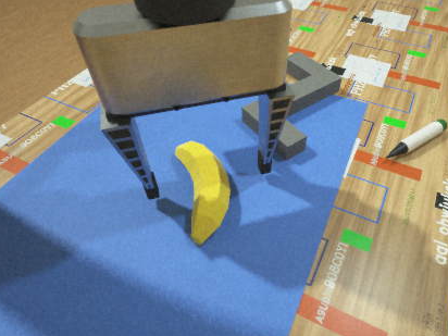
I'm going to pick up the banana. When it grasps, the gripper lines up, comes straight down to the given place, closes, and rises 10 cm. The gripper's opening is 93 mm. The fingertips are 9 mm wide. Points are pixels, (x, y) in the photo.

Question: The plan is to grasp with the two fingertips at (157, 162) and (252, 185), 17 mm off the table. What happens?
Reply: It slips out of the fingers as they lift.
